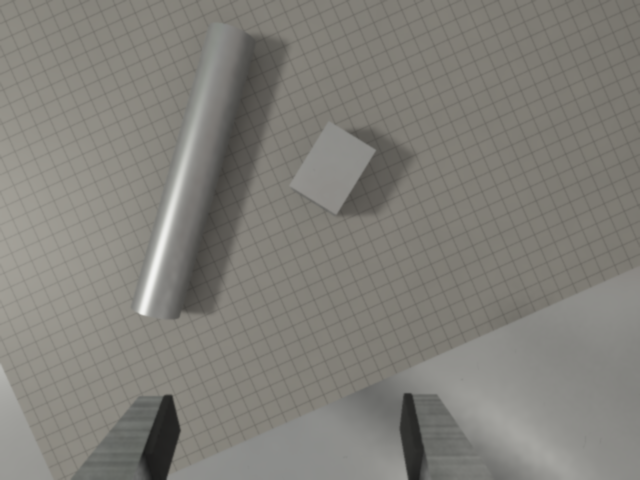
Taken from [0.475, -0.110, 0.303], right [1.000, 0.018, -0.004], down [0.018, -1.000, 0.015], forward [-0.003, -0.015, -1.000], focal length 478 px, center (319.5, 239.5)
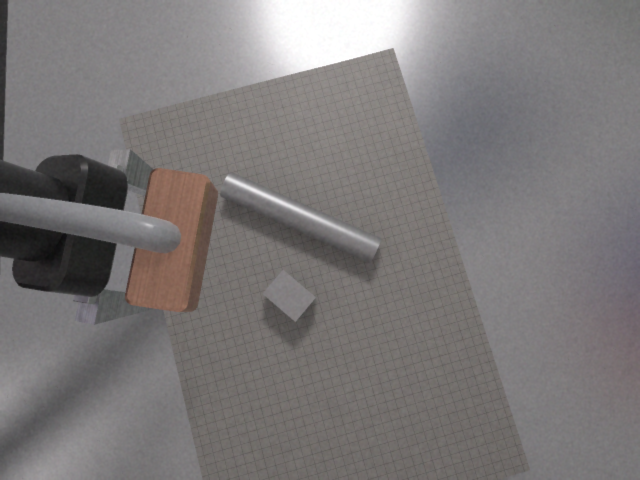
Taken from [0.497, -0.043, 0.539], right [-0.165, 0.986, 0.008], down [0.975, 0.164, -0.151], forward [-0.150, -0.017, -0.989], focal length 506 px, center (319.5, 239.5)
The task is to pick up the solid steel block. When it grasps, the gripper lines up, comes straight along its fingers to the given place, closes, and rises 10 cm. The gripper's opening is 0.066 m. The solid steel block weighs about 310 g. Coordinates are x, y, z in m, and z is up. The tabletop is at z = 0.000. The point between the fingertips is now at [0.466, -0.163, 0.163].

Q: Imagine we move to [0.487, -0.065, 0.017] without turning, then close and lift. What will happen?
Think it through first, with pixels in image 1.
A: Open fingertips: [287, 158] and [397, 157]
Their height above the table: 0.017 m
Way in: clear.
The fingers overlap it by 0.018 m from their tips.
Width at the pads: 0.046 m
Once gripped, the pads press on it head-on.
Weight: about 310 g
Center of mass: [332, 171]
The pads can hold that.
Answer: It's held firmly, and lifts cleanly.
